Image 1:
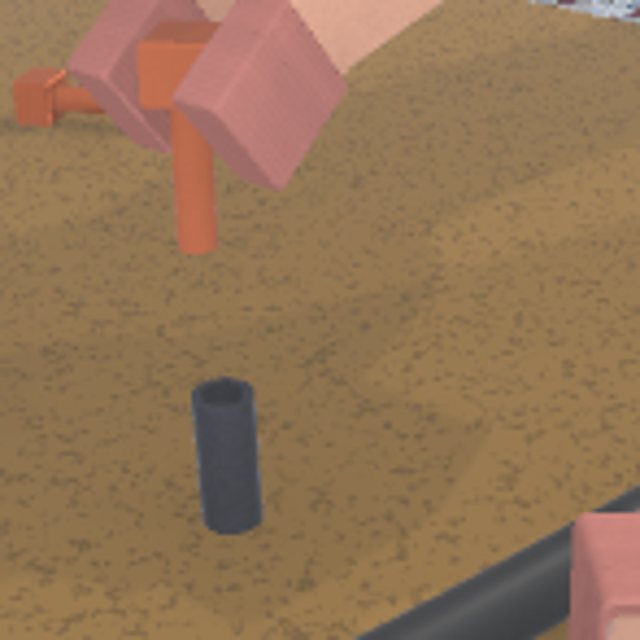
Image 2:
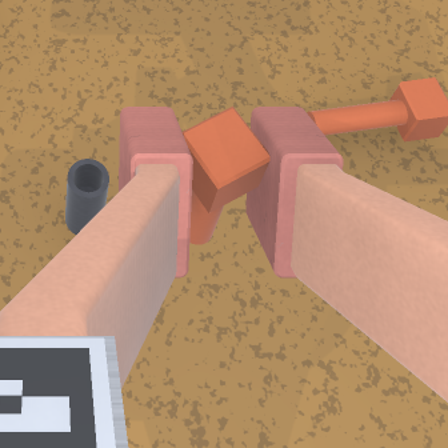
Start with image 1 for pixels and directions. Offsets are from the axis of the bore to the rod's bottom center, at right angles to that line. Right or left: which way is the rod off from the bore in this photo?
It's off to the left.
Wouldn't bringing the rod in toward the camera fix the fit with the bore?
Yes
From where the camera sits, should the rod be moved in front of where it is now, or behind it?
in front
